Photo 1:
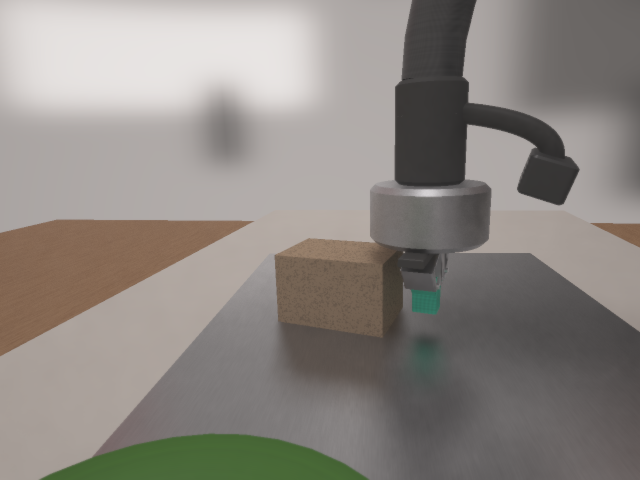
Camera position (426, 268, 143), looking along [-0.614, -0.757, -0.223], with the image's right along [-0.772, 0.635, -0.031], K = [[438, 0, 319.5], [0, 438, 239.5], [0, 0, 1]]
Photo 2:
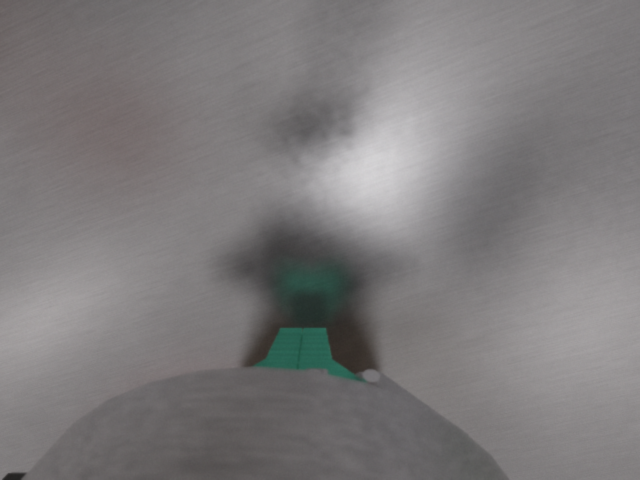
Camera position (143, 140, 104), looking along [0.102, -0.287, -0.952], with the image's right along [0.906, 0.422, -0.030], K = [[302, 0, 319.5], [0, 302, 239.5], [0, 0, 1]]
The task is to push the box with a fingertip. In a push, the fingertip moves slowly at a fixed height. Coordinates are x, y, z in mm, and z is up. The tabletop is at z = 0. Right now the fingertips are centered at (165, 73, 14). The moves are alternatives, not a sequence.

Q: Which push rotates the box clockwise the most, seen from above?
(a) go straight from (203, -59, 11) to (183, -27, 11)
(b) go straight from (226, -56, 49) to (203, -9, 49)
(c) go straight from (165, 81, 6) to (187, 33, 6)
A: (a)

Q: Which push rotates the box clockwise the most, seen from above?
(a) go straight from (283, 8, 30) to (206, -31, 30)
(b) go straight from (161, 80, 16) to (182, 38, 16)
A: (a)
